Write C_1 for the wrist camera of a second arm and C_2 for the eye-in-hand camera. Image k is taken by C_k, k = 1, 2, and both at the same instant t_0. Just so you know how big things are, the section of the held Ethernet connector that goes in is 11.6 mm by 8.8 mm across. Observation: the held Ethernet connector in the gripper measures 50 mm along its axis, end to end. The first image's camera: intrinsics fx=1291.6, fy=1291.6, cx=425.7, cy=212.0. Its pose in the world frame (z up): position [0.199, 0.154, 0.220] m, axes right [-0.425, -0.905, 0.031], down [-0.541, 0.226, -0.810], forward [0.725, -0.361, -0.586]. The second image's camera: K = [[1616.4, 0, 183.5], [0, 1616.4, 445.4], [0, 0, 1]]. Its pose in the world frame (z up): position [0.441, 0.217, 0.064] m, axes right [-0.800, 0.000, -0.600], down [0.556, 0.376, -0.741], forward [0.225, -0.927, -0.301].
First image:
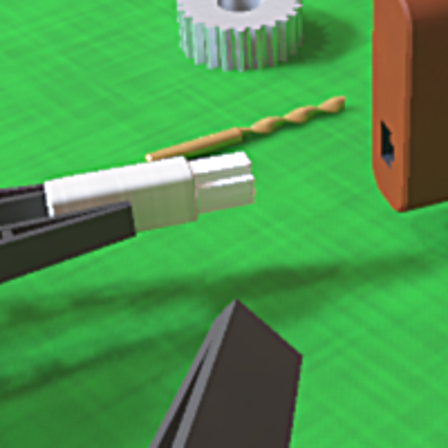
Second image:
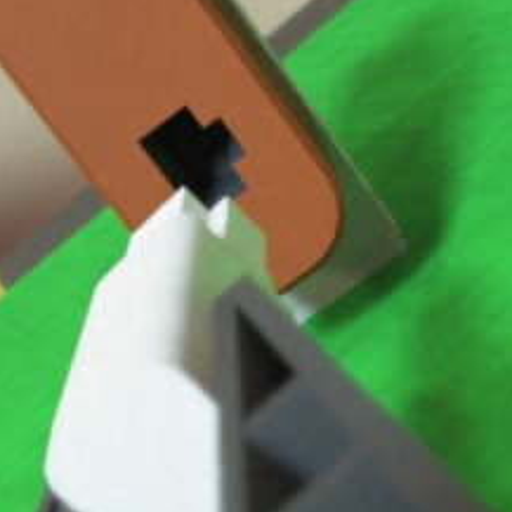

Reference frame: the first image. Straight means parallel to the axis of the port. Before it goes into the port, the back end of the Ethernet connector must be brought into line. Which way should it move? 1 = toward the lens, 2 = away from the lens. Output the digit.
1

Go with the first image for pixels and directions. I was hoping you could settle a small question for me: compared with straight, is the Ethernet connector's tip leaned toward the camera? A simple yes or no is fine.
Yes

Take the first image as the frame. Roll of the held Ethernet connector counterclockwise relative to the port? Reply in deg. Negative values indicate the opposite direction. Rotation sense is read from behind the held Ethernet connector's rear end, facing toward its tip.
8

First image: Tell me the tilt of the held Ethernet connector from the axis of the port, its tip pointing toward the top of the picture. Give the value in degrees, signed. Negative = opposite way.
-2

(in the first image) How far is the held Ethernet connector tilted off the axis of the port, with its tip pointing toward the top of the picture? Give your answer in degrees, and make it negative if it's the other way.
-2

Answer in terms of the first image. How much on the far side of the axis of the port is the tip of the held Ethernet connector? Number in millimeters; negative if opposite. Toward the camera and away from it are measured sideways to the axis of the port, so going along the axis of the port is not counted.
-0.2

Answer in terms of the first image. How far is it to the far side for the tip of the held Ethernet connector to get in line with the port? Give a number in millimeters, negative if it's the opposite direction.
0.2
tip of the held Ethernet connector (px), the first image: (249, 178)
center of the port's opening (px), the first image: (385, 144)
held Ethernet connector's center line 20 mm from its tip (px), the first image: (171, 192)
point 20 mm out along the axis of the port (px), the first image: (315, 160)
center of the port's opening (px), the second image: (193, 164)
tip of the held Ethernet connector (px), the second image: (203, 256)
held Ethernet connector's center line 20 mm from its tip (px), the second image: (193, 329)
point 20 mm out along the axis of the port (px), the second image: (194, 207)
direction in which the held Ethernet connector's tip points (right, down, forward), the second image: [0.05, -0.40, 0.92]
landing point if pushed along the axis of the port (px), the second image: (199, 165)
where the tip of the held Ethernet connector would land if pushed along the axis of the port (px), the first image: (386, 146)

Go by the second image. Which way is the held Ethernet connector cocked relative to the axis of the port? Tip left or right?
right
